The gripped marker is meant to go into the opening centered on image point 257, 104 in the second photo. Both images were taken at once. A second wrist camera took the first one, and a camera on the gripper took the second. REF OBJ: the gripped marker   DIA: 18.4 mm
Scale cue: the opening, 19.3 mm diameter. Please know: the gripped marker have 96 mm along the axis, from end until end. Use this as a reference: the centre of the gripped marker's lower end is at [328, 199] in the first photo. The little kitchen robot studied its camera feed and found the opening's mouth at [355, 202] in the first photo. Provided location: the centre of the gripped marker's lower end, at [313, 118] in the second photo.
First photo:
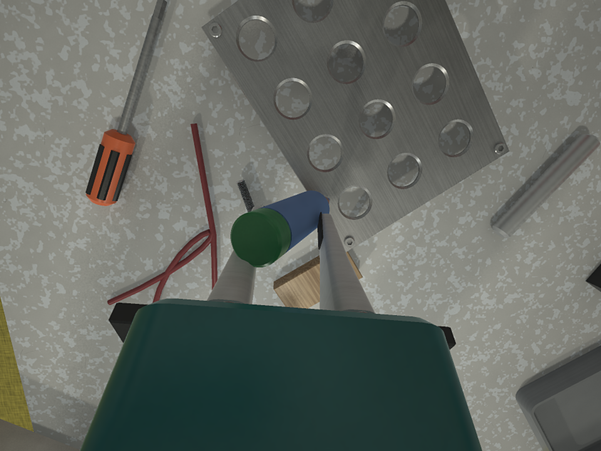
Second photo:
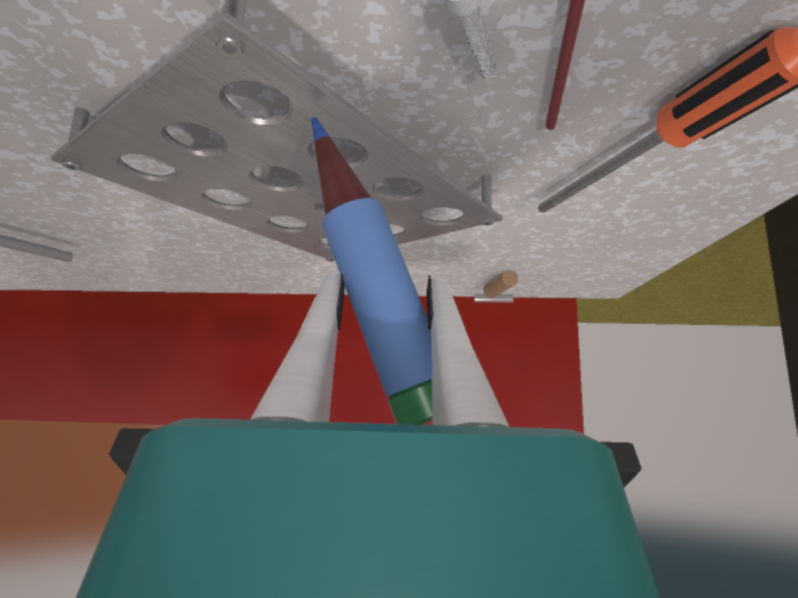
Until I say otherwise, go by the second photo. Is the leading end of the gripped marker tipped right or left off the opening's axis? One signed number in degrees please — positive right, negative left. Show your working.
Leading end at [313, 118]
50 mm back along its center line: [370, 264]
If it were straight, that would be at [301, 275]
The difference has a component of 65.9 px right
At about 3.51 px/mm, that's 65.9 / 3.51 = 18.8 mm
Its back end leans asin(18.8 / 50) = 22° that way, so its leading end points left
=> -22
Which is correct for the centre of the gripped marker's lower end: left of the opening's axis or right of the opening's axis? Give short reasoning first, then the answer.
Leading end at [313, 118], opening at [257, 104]
Gap along the axis ≈ 3.6 mm
Pushed straight in, it lands at [314, 108]
Its miss has a component of 58.0 px right
Scale that way ≈ 3.38 px/mm
Offset = 58.0 / 3.38 = 17.2 mm
=> right
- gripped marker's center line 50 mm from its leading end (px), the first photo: [301, 214]
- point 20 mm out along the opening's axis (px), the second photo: [250, 163]
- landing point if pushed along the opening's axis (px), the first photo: [327, 198]
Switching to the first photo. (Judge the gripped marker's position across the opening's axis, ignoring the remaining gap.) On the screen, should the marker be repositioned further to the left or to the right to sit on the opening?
It should be repositioned further to the right.
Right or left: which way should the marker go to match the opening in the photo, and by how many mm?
Right, 17.3 mm
